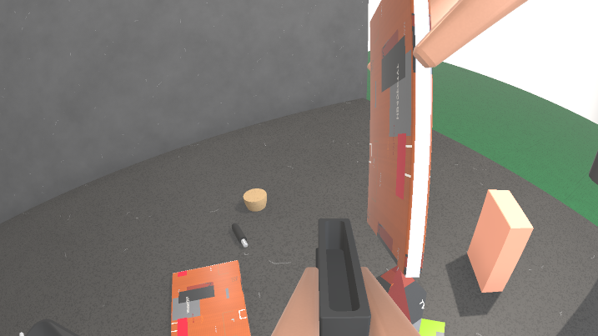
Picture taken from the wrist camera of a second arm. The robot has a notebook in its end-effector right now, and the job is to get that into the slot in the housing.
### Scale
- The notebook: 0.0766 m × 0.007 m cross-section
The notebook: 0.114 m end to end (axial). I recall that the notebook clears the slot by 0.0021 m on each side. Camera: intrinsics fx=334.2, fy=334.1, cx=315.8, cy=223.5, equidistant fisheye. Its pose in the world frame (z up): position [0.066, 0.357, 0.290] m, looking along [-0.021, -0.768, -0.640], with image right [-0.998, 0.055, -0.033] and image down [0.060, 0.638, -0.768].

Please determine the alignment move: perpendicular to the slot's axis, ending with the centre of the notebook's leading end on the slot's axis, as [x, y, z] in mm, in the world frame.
[22.0, -2.6, 0.3]
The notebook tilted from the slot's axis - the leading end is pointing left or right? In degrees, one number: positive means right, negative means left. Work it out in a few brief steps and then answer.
Leading end at (388, 244)
50 mm back along its center line: (393, 131)
If it were straight, that would be at (397, 132)
The difference has a component of 2.2 px left
At about 2.4 px/mm, that's 2.2 / 2.4 = 0.9 mm
Its rear end leans asin(0.9 / 50) = 1° that way, so its leading end points right
So: 1
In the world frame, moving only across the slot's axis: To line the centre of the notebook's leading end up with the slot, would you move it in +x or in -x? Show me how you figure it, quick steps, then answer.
Move right ≈ -22.1 mm, along [-0.98, 0.21, 0.01]
Move away from the camera ≈ -2.1 mm, along [-0.20, -0.94, -0.28]
x: -22.1 × -0.98 + -2.1 × -0.2 = 22.1 mm
So: +x
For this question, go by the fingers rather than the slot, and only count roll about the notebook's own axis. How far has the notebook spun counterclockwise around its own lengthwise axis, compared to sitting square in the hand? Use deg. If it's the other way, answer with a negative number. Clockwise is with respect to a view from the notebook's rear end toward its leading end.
0
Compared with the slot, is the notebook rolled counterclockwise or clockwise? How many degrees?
counterclockwise, 1 degree
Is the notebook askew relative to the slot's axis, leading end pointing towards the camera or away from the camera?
towards
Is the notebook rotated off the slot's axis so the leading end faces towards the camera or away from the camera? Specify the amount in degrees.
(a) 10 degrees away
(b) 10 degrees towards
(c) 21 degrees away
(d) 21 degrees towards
b
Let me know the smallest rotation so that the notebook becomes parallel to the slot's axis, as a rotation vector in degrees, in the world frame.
[-10, 1, 0]
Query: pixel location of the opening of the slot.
(338, 255)
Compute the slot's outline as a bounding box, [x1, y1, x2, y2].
[324, 220, 360, 311]
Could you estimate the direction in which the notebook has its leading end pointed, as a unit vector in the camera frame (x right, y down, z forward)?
[-0.01, 0.97, 0.24]
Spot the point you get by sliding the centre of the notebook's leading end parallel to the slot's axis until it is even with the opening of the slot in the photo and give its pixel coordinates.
(386, 256)
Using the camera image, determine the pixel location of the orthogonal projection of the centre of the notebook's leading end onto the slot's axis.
(339, 242)
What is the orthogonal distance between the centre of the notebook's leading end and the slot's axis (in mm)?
22.2 mm
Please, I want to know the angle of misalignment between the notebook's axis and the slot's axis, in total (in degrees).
10 degrees
